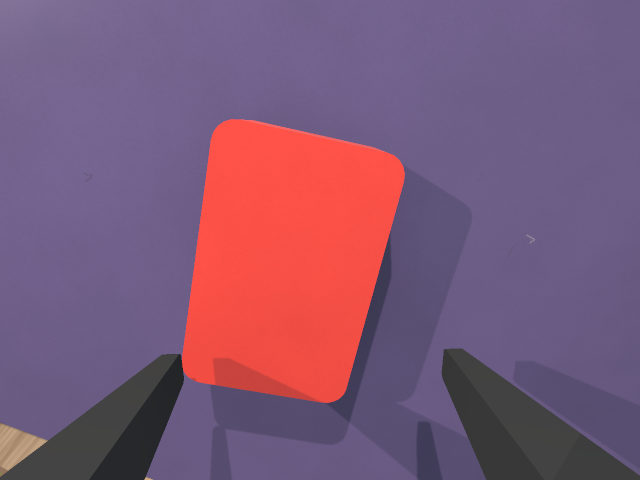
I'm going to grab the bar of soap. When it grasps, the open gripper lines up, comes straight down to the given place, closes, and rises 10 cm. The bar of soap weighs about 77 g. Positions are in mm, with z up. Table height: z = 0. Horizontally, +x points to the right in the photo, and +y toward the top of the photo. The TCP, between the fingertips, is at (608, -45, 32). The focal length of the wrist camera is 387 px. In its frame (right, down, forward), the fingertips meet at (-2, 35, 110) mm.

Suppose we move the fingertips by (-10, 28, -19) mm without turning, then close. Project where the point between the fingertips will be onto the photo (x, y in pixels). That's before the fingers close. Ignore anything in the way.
(278, 248)

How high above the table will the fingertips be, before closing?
13 mm

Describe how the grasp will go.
It's held firmly, and lifts cleanly.

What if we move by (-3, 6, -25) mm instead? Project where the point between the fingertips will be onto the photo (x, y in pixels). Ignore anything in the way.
(303, 306)

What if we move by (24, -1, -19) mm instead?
(385, 331)

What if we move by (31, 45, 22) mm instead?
(471, 233)
